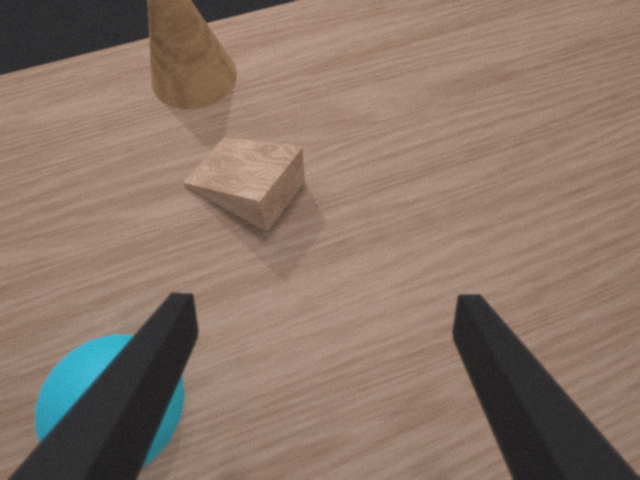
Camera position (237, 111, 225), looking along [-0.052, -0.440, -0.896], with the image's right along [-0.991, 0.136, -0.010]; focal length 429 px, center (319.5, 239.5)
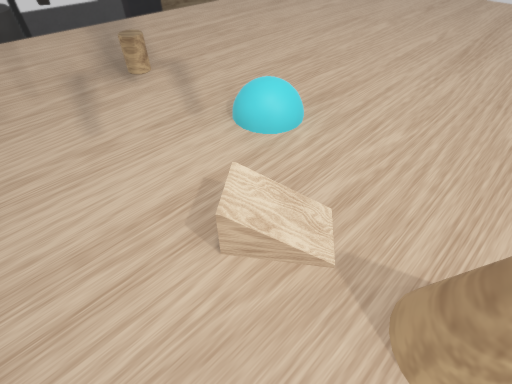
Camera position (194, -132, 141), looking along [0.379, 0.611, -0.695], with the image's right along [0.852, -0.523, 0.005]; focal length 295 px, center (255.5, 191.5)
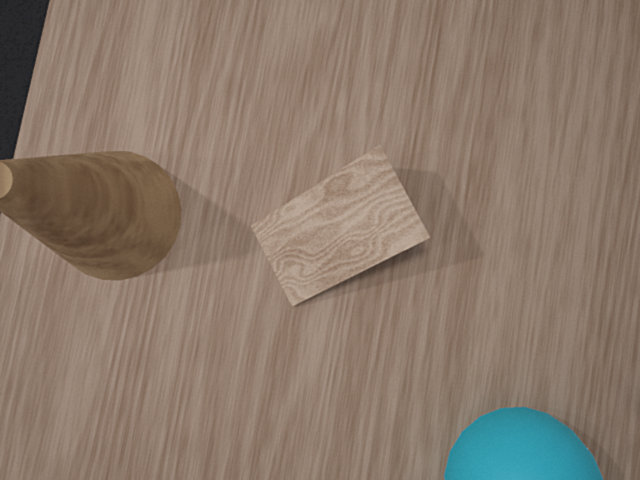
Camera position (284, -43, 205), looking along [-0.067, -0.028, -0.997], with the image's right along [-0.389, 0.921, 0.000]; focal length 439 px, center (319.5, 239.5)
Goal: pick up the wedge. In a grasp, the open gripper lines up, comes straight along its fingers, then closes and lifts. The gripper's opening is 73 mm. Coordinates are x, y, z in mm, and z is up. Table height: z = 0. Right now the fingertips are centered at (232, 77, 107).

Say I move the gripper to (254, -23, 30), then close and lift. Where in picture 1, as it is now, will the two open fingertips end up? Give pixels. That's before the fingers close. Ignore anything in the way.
(191, 183) and (326, 183)

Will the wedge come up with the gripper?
No
